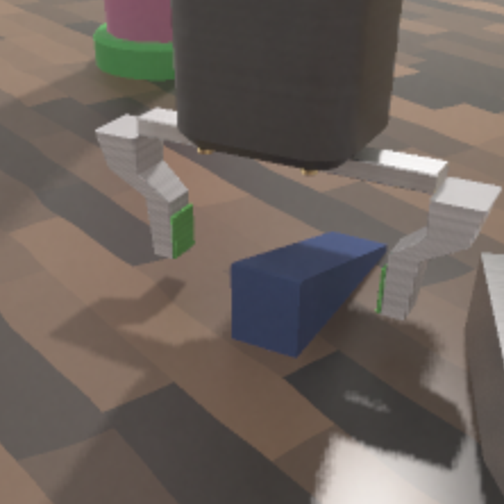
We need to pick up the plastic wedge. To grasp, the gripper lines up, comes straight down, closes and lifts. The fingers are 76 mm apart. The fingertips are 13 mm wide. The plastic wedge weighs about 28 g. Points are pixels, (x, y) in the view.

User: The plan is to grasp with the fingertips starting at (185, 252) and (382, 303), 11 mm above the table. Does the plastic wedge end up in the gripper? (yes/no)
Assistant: yes
